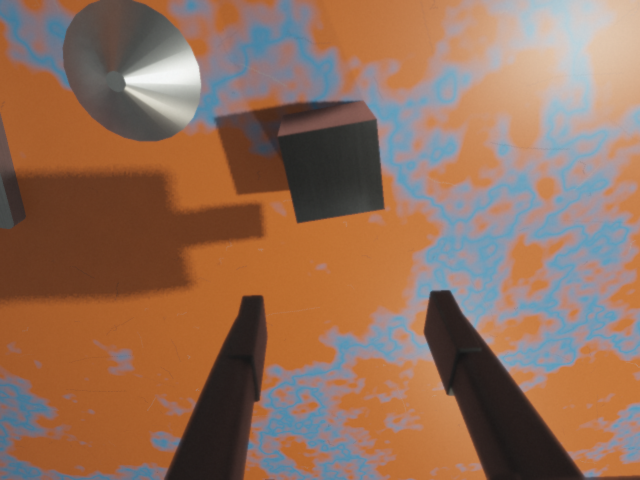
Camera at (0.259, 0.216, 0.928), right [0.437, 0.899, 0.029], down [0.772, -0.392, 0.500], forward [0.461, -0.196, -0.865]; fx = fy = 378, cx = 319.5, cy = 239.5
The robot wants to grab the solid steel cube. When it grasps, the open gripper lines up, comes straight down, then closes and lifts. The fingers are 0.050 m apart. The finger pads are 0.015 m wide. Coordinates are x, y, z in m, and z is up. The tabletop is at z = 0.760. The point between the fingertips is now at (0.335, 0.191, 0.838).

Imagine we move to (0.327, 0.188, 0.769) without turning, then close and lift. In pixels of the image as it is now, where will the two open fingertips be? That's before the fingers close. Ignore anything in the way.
(265, 205) and (373, 203)

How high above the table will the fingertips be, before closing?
0.009 m

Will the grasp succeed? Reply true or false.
false

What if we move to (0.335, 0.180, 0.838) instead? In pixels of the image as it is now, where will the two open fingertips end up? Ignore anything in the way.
(235, 329) and (392, 324)

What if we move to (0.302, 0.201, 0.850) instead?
(228, 239) and (437, 234)
